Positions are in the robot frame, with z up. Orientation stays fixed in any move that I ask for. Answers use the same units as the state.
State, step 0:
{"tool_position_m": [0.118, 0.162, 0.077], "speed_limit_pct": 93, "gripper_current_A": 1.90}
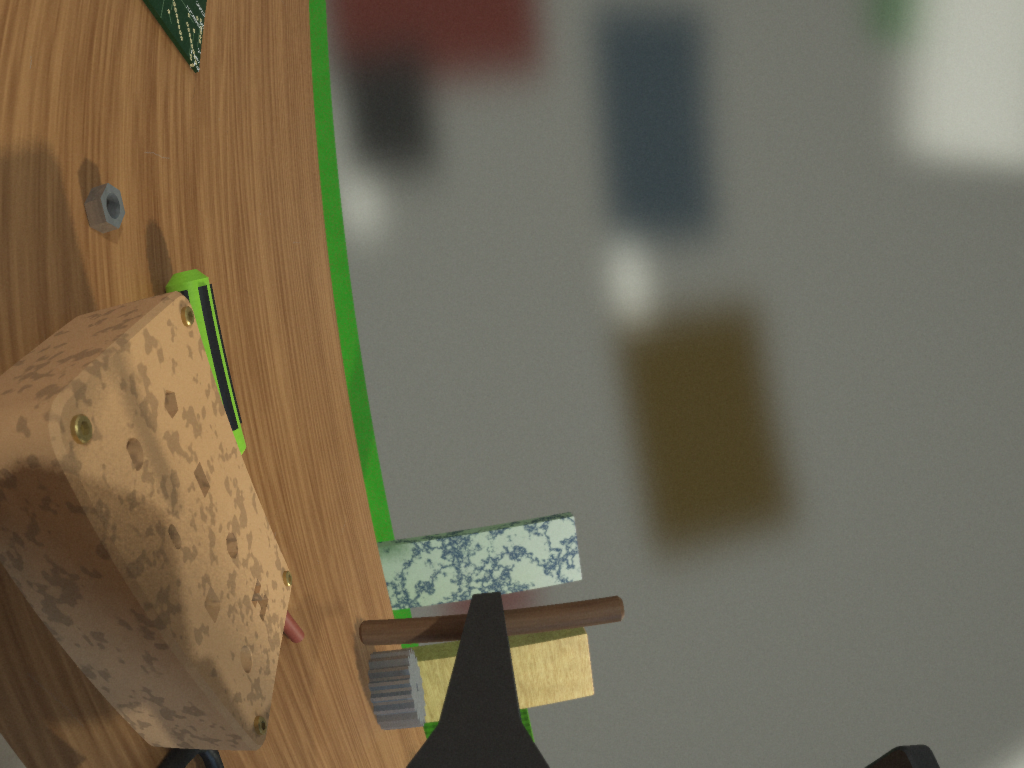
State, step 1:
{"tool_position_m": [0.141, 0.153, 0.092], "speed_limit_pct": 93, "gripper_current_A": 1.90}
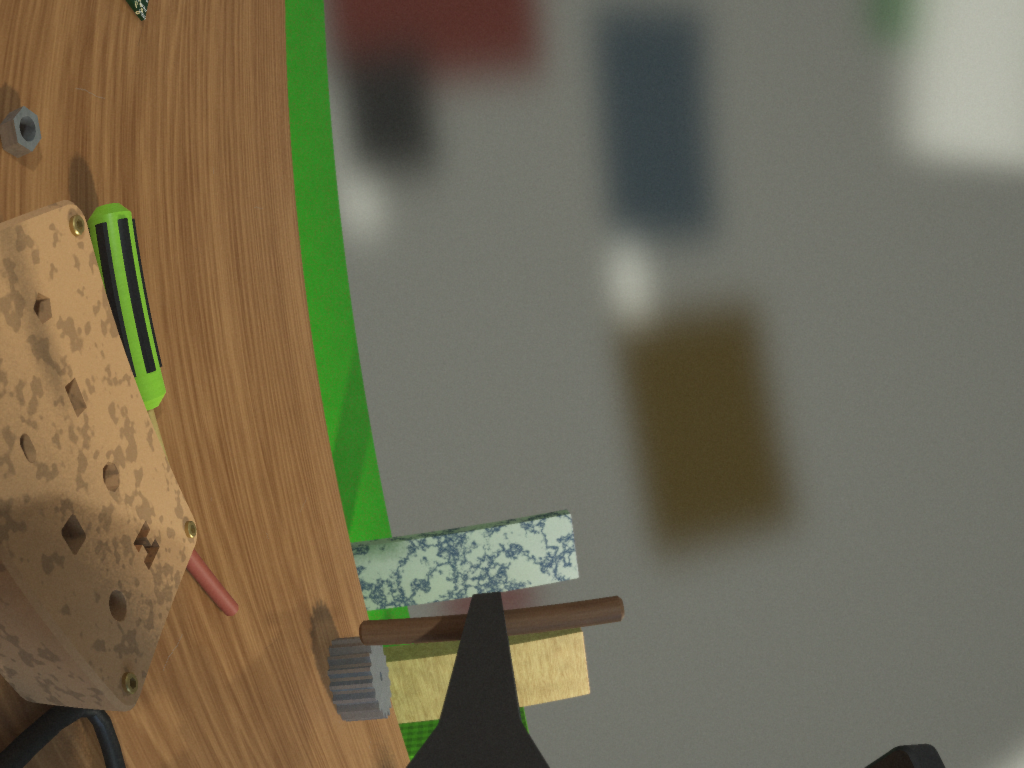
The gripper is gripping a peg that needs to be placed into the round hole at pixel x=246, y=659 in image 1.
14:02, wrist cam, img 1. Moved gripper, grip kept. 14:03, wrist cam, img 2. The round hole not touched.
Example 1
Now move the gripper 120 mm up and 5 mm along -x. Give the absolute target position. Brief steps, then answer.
Now at [0.141, 0.153, 0.092]
Move by [-0.005, 0.000, 0.120]
x: 0.141 - 0.005 = 0.136
y: 0.153 + 0.000 = 0.153
z: 0.092 + 0.120 = 0.212
=> [0.136, 0.153, 0.212]

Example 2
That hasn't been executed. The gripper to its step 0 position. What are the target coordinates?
[0.118, 0.162, 0.077]
